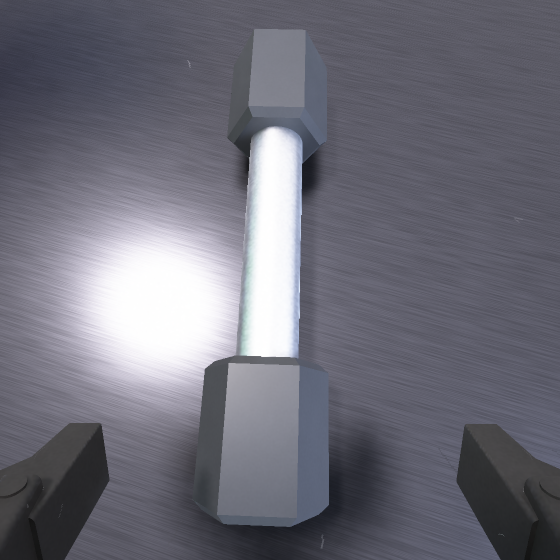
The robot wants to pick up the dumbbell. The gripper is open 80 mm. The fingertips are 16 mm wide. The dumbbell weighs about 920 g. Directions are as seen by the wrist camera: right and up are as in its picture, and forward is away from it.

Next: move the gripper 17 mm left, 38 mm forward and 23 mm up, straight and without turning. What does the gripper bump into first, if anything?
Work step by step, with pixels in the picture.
Path of the gripper's tip: (282, 453) to (228, 331)
Height above the table: 75 mm to 46 mm
Nothing is in the way.
Answer: Nothing
